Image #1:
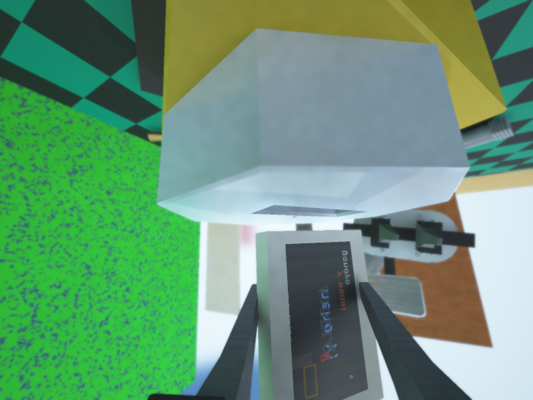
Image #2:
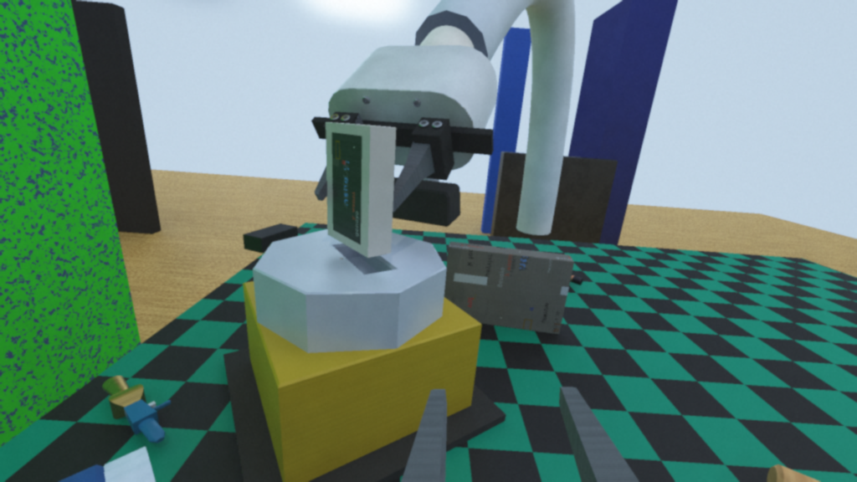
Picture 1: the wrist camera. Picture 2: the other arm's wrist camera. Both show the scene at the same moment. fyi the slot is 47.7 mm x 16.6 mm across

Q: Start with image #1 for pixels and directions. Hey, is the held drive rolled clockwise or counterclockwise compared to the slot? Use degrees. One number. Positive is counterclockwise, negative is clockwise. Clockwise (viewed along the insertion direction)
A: +7.9
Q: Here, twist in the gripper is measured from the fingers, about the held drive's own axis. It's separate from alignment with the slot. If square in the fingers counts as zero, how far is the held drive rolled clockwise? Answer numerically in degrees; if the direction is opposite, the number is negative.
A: +27.9
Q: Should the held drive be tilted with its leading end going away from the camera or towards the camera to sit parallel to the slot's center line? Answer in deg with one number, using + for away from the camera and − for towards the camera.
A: 0.0
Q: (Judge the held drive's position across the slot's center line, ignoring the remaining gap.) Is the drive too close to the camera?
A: No.
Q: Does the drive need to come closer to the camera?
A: Yes.
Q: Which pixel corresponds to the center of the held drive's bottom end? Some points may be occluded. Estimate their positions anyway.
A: [309, 231]
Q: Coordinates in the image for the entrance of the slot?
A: [312, 212]
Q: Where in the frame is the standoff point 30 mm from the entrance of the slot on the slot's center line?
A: [318, 285]
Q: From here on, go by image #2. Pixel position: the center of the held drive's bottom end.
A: [357, 243]
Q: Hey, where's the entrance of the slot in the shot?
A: [362, 256]
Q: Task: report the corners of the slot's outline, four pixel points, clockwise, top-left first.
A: [334, 245], [359, 242], [394, 268], [365, 273]
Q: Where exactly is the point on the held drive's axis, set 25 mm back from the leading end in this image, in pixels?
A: [357, 200]
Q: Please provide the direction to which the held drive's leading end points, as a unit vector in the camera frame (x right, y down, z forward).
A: [-0.07, 0.95, 0.30]
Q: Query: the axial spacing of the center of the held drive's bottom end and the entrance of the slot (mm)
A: 8.0
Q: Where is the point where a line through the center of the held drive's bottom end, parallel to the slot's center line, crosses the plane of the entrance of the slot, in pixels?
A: [357, 256]
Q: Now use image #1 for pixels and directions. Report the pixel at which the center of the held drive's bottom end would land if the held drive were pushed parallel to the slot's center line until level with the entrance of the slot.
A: [307, 213]
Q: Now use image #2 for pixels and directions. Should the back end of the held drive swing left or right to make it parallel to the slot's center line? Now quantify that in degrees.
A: 0.0°
